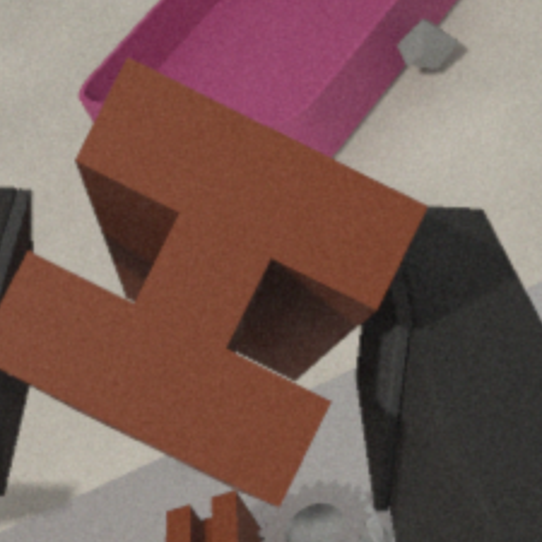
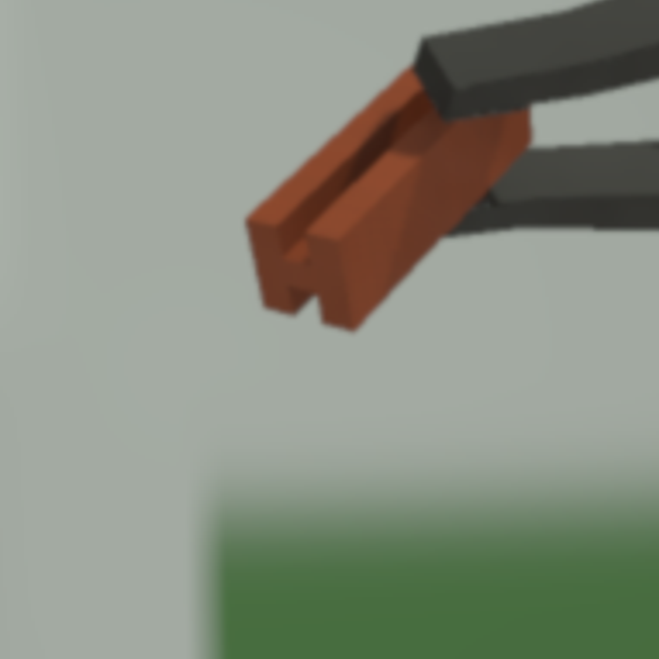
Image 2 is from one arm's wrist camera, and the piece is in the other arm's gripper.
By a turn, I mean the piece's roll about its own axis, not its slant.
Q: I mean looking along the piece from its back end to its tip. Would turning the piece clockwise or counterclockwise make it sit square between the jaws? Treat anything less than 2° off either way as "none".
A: counterclockwise
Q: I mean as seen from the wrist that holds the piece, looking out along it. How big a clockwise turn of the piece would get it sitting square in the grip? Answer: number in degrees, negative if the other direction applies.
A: -24.0
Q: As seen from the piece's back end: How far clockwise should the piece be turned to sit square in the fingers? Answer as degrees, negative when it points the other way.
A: -24.0
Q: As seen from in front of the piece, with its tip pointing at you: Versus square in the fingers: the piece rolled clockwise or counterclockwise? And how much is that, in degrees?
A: counterclockwise, 24.0°
